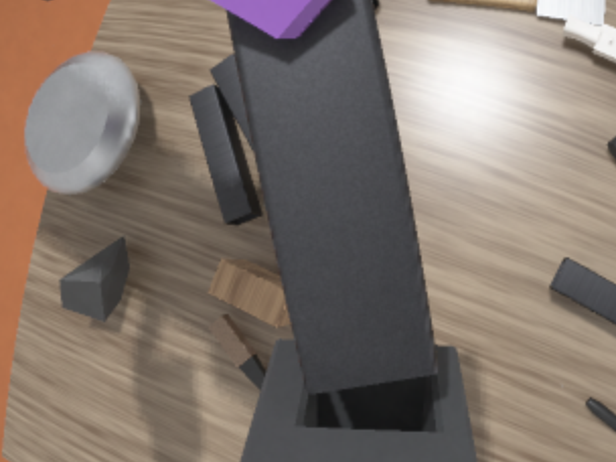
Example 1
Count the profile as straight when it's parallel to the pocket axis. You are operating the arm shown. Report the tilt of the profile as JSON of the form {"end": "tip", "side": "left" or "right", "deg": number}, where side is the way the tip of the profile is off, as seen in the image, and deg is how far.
{"end": "tip", "side": "right", "deg": 12}

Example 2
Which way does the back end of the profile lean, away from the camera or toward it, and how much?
Away from the camera, 15 degrees.

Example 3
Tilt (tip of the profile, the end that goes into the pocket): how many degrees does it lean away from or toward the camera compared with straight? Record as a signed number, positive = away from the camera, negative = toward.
-15°
